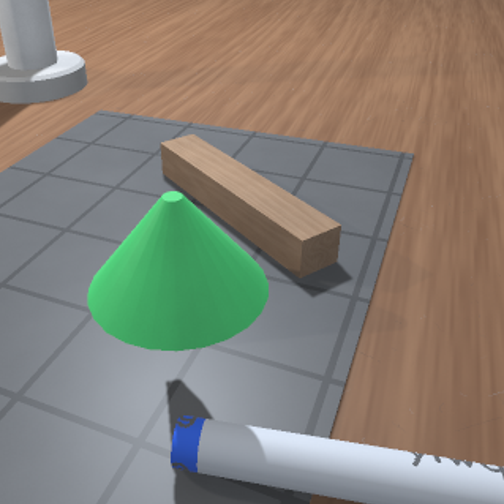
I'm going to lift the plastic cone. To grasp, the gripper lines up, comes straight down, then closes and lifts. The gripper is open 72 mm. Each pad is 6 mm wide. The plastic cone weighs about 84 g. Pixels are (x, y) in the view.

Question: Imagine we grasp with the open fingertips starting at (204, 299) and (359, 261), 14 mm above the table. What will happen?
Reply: A finger hits the plastic cone on the way in.
